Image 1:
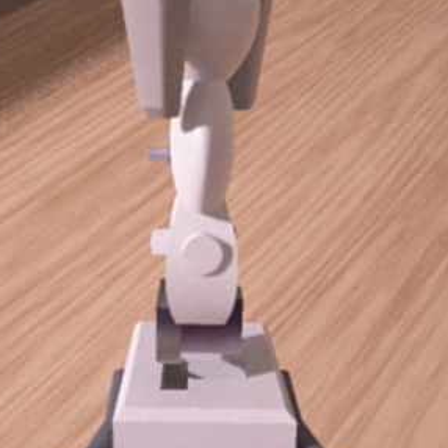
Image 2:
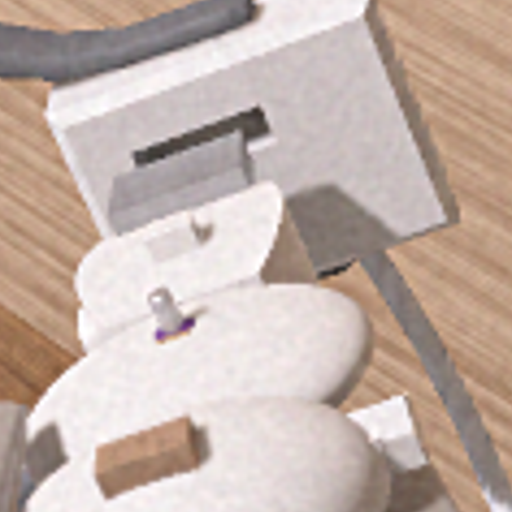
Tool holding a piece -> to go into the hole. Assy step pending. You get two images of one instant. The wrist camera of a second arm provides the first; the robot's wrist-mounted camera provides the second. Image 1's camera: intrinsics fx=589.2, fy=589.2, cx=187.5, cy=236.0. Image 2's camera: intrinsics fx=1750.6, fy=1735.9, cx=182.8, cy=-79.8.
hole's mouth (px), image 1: [203, 369]
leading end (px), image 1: [199, 345]
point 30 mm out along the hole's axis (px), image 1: [206, 229]
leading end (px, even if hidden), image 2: [202, 208]
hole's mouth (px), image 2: [221, 188]
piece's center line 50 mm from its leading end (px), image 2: [194, 439]
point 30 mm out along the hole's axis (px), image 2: [221, 305]
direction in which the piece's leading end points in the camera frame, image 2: [0.03, -0.28, 0.96]
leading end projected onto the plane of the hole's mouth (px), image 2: [203, 186]
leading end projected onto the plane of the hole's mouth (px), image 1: [198, 373]
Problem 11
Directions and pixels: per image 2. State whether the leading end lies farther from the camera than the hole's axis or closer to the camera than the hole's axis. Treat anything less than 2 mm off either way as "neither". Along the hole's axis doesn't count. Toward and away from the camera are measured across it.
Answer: neither
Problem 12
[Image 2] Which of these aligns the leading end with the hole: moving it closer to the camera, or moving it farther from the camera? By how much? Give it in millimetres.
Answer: 0 mm
